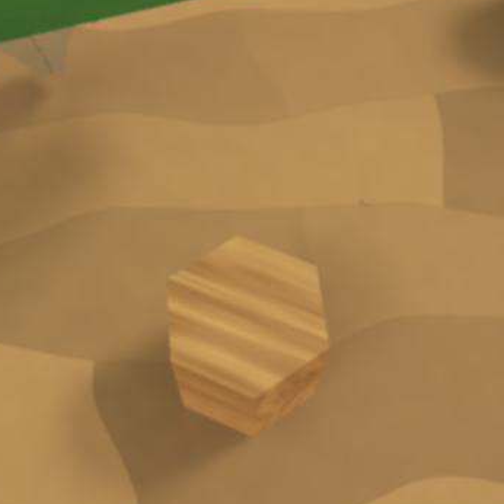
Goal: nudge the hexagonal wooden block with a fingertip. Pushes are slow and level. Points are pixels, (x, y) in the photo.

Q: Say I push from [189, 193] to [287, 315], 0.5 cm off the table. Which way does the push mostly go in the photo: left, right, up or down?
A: down

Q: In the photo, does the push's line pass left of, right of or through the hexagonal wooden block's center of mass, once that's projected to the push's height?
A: Right of it

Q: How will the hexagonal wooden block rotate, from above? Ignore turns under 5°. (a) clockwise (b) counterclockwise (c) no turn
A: a
